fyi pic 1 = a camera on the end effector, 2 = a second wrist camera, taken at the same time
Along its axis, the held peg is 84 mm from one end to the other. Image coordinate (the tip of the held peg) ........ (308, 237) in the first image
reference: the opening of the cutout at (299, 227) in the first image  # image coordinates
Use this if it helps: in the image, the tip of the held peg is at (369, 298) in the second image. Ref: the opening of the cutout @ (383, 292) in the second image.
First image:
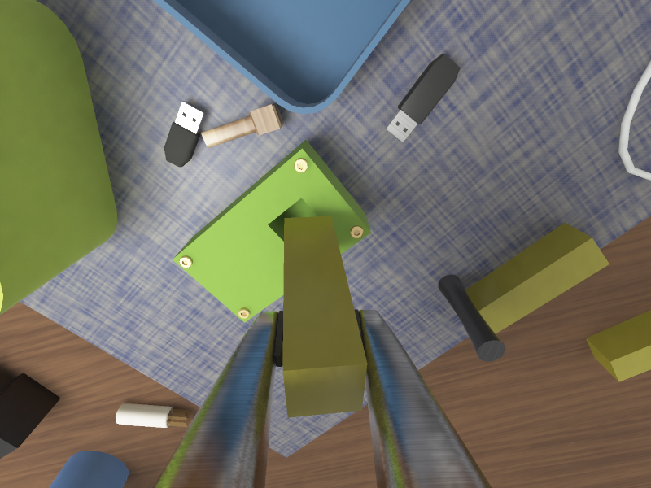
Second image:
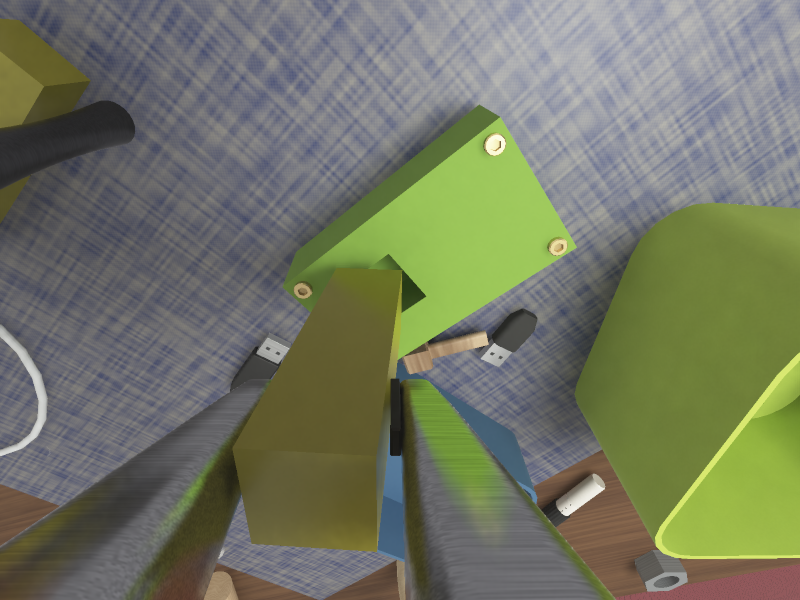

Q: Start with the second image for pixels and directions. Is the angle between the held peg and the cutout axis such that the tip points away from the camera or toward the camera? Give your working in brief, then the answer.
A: Tip at (369, 298)
50 mm back along its center line: (345, 381)
If it were straight, that would be at (366, 403)
The difference has a component of 19.6 px toward the camera
At about 2.89 px/mm, that's 19.6 / 2.89 = 6.8 mm
Its tail end leans asin(6.8 / 50) = 8° that way, so its tip points away from the camera
Answer: away
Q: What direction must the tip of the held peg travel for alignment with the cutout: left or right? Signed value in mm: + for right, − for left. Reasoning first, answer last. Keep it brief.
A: Tip at (369, 298), cutout at (383, 292)
Gap along the axis ≈ 7.4 mm
Pushed straight in, it lands at (370, 288)
Its miss has a component of 13.8 px left
Scale that way ≈ 2.66 px/mm
Offset = 13.8 / 2.66 = 5.2 mm
Answer: 5.2
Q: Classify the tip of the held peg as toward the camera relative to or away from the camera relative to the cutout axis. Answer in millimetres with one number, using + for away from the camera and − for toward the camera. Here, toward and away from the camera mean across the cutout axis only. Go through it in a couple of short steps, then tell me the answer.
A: The second image: tip at (369, 298), cutout at (383, 292)
The first image: tip at (308, 237), cutout at (299, 227)
Let g be the gap along the axis, d the offset away from the second image's camera, and s the offset to the right in the second image
s ≈ -5.2 mm
In the second image it looks 2.1 mm out along the axis: 0.52 g + 0.85 d + 0.03 s = 2.1
In the first image it looks 3.6 mm out along the axis: 0.39 g - 0.9 d + 0.18 s = 3.6
Solving: g = 7.4 mm, d = -1.8 mm
Answer: -1.8
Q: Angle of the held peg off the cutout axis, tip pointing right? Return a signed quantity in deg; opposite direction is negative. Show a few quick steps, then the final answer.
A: Tip at (369, 298)
50 mm back along its center line: (345, 381)
If it were straight, that would be at (366, 403)
The difference has a component of 20.6 px left
At about 4.01 px/mm, that's 20.6 / 4.01 = 5.1 mm
Its tail end leans asin(5.1 / 50) = 6° that way, so its tip points right
Answer: 6
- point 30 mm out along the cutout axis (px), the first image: (294, 254)
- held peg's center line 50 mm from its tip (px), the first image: (316, 307)
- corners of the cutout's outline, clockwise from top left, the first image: (267, 224), (301, 197), (330, 230), (297, 255)
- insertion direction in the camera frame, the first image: [0.00, -0.43, 0.90]
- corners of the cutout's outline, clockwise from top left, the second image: (340, 289), (388, 253), (426, 296), (379, 327)
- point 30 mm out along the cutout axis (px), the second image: (385, 342)
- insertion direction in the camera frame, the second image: [-0.05, -0.53, 0.84]
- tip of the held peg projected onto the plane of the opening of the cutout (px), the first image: (309, 231)
